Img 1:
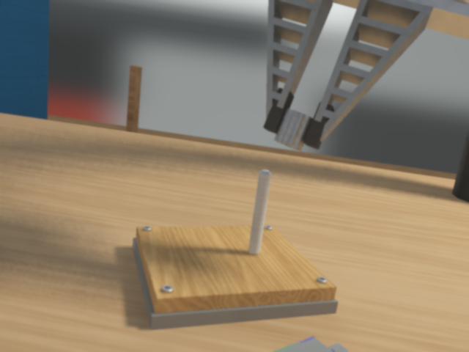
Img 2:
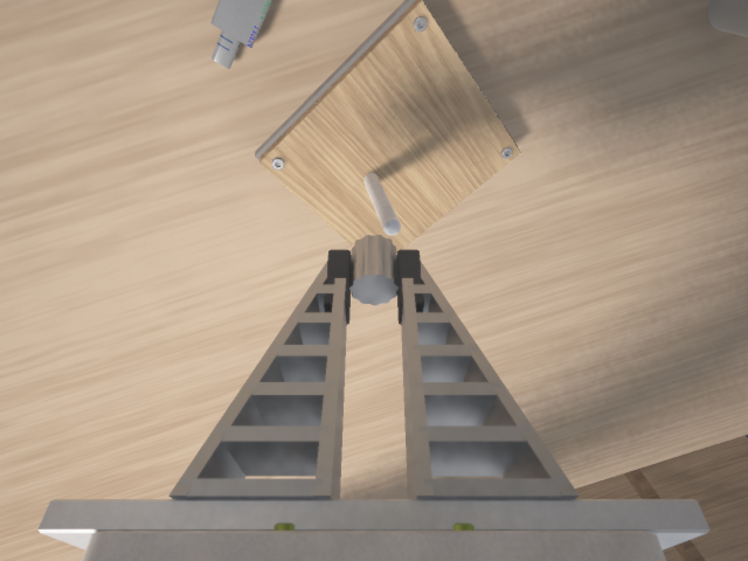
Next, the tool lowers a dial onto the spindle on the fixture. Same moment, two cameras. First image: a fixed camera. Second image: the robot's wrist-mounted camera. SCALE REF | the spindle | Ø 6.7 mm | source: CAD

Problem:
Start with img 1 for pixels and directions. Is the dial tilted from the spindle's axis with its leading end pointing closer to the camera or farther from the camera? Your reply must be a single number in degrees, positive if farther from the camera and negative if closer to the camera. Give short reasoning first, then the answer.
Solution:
If it were straight, the dial would be seen about 81° from end-on
It's seen about 92° from end-on
Its rear end leans 92 - 81 = 11° farther from the camera, so its leading end points closer to the camera
Answer: -11
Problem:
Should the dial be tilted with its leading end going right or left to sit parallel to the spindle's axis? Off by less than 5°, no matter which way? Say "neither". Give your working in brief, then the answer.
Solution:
Leading end at [287, 145]
10 mm back along its center line: [294, 127]
If it were straight, that would be at [290, 126]
The difference has a component of 4.6 px right
At about 1.99 px/mm, that's 4.6 / 1.99 = 2.3 mm
Its rear end leans asin(2.3 / 10) = 13° that way, so its leading end points left
Answer: right
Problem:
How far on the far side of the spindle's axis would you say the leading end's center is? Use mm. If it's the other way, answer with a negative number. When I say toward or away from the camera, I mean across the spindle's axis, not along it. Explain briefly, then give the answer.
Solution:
Img 1: leading end at [287, 145], spindle at [265, 170]
Img 2: leading end at [374, 250], spindle at [393, 229]
Let g be the gap along the axis, d the offset away from img 1's camera, and s the offset to the right in img 1
s ≈ 9.2 mm
In img 1 it looks 14.1 mm out along the axis: 0.98 g + 0.22 d = 14.1
In img 2 it looks 3.8 mm out along the axis: 0.52 g + 0.84 d - 0.12 s = 3.8
Solving: g = 15.2 mm, d = -3.6 mm
Answer: -3.6
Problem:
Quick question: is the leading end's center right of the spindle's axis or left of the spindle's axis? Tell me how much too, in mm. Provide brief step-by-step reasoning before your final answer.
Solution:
Leading end at [287, 145], spindle at [265, 170]
Gap along the axis ≈ 15.3 mm
Pushed straight on, it lands at [283, 174]
Its miss has a component of 17.7 px right
Scale that way ≈ 1.92 px/mm
Offset = 17.7 / 1.92 = 9.2 mm
Answer: right, 9.2 mm
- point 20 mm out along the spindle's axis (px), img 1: [271, 133]
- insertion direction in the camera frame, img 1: [-0.12, 0.96, 0.24]
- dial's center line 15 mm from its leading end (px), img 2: [374, 285]
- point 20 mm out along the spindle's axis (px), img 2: [406, 258]
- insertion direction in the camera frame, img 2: [-0.18, -0.57, 0.80]
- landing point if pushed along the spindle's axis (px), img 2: [366, 228]
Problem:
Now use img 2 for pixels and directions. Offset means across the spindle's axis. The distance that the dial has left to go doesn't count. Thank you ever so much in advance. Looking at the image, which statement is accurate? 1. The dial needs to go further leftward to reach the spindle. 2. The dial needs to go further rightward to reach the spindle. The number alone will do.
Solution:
2
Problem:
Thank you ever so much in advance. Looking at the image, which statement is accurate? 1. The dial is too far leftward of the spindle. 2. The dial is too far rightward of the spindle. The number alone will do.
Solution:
1
